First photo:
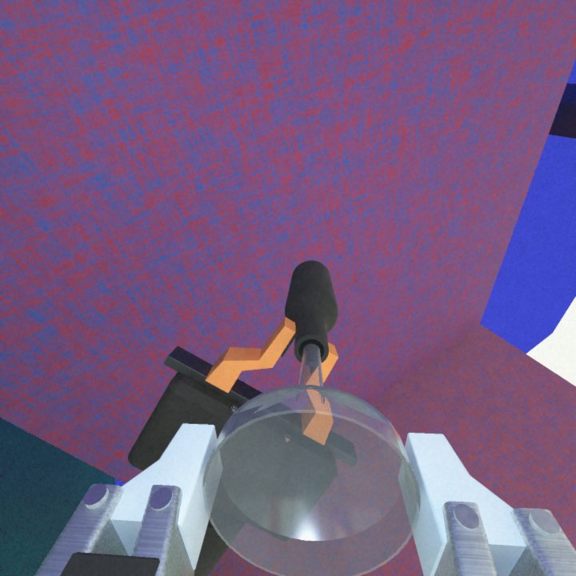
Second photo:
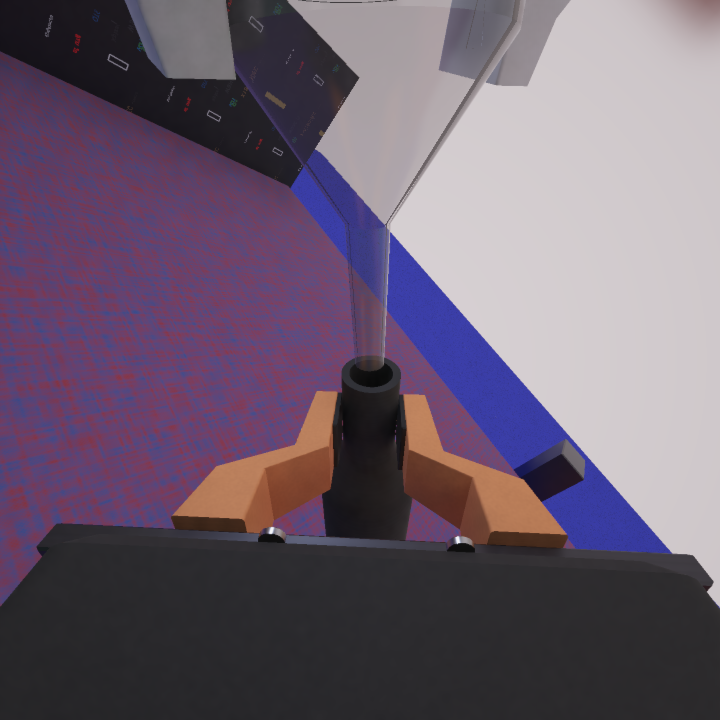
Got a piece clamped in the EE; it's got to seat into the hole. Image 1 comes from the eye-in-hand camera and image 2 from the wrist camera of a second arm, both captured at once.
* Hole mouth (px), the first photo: [311, 350]
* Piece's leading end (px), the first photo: [311, 351]
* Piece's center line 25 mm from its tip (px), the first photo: [310, 377]
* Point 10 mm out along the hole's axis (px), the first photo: [311, 360]
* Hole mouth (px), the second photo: [371, 372]
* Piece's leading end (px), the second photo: [369, 362]
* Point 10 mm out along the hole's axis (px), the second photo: [372, 345]
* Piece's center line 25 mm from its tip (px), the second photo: [368, 284]
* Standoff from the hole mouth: 3.1 mm
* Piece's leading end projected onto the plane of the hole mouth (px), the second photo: [369, 370]
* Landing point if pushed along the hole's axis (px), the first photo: [311, 348]

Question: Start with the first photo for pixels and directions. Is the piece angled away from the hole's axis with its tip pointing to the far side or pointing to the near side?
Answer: Far side

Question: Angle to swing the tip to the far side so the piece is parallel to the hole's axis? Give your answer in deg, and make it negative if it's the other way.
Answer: -3

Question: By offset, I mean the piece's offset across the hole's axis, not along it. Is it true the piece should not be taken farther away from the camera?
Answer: No

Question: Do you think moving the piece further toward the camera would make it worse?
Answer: Yes

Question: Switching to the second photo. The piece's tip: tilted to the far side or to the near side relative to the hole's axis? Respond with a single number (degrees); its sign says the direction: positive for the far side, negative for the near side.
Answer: -2

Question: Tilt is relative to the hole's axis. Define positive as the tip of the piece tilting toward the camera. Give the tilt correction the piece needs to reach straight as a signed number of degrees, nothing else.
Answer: -2
